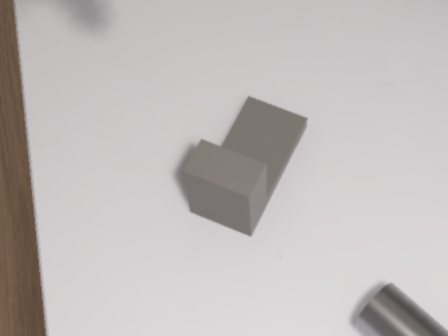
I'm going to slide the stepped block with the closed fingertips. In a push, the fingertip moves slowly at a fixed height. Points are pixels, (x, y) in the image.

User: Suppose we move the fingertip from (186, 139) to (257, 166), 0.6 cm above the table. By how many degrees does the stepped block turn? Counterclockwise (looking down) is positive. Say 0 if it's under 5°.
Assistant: -40
